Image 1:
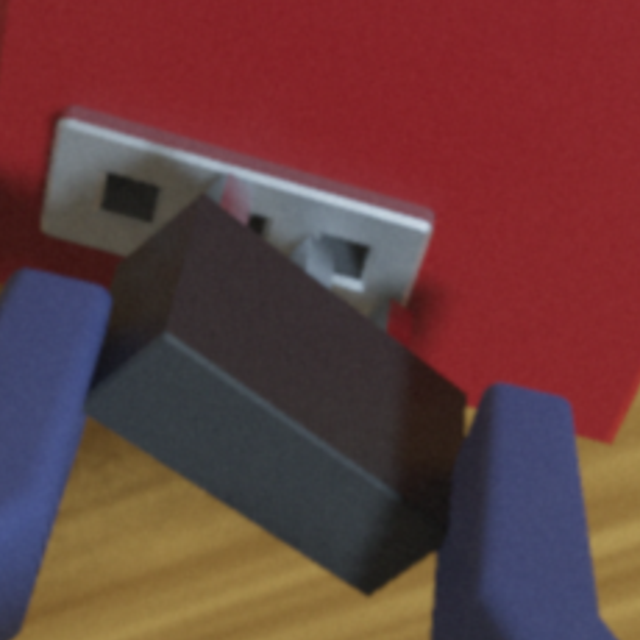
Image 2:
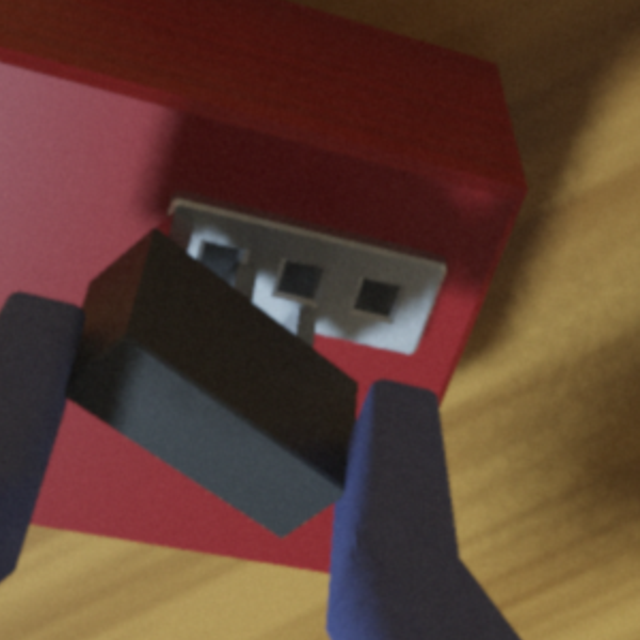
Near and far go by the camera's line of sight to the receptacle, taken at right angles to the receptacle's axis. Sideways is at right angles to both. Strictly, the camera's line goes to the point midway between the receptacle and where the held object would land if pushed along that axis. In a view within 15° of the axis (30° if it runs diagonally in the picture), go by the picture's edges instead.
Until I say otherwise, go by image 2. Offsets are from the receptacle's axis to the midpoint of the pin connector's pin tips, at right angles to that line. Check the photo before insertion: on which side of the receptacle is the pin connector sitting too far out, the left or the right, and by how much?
The left, 6 mm
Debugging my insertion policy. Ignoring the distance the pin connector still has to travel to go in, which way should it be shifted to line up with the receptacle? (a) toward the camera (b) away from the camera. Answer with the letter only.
b
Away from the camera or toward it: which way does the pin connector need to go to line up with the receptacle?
away
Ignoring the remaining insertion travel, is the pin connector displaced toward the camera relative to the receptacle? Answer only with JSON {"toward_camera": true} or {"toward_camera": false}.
{"toward_camera": true}
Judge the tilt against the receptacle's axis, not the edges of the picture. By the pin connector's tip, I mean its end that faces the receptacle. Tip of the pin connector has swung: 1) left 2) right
2
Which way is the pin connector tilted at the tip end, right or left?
Right
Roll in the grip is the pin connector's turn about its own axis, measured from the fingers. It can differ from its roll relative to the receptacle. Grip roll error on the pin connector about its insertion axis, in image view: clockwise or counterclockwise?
clockwise
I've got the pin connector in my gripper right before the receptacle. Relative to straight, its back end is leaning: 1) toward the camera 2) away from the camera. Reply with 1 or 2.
2
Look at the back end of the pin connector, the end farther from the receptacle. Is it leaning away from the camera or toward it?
Away
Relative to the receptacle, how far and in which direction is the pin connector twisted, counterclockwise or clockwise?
It's twisted 29° clockwise.
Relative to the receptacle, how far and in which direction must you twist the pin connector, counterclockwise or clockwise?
Twist it 29° counterclockwise.
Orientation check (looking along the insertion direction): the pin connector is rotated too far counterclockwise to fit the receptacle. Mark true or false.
False
